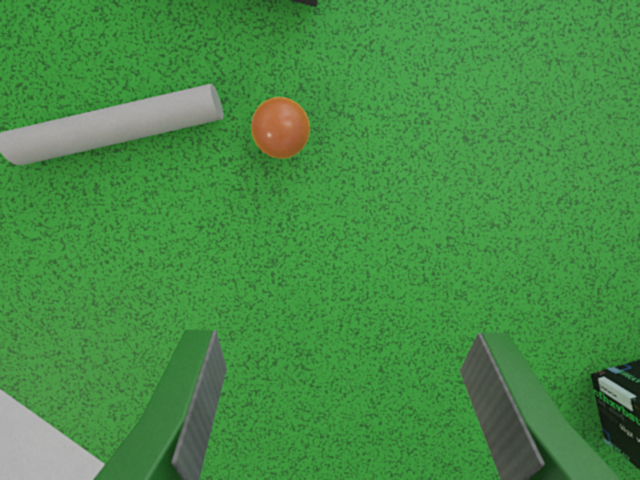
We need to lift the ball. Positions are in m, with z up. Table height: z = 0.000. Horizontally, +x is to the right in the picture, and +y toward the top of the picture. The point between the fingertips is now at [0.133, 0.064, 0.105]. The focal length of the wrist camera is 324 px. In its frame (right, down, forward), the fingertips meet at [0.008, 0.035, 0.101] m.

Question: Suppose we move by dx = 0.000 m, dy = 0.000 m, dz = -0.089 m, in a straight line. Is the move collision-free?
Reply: Yes.
